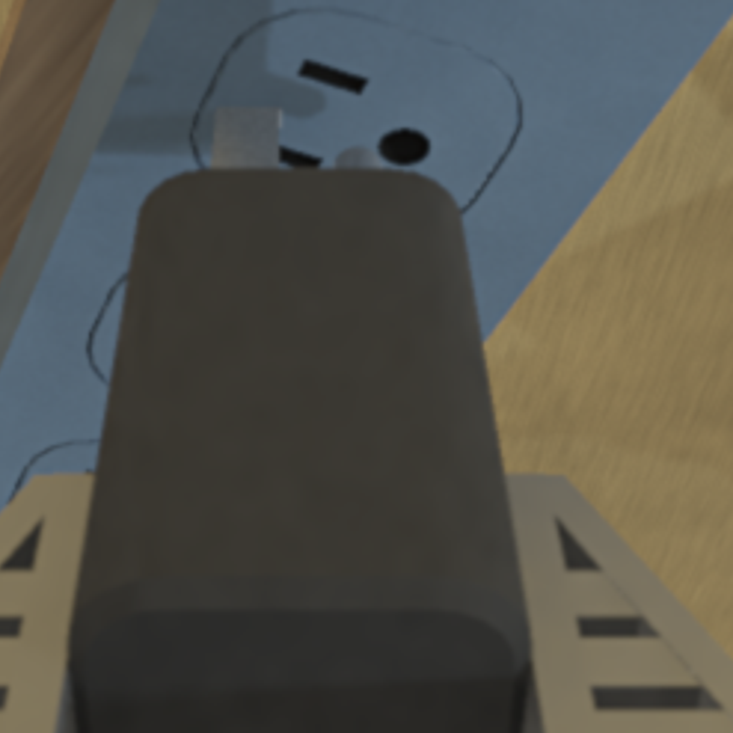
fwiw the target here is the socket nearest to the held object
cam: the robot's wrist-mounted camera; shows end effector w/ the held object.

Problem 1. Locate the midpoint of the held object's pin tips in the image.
[299, 162]

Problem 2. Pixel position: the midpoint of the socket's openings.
[354, 131]

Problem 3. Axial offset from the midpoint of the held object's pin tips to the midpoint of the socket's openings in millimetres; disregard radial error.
7.7 mm

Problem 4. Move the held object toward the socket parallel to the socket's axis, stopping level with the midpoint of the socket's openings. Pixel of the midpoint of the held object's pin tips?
[301, 110]

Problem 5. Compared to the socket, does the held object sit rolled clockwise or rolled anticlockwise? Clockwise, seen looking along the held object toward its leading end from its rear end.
Anticlockwise

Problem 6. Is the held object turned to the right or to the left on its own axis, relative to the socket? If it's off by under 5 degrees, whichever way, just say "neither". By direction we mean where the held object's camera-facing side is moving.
Left

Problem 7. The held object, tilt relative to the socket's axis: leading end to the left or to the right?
Left

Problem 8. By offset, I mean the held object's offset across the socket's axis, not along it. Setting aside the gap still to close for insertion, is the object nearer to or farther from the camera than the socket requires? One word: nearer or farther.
nearer

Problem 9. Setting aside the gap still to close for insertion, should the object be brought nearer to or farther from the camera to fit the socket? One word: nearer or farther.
farther

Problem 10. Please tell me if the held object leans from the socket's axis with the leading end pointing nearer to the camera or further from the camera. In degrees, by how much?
8.5 degrees further
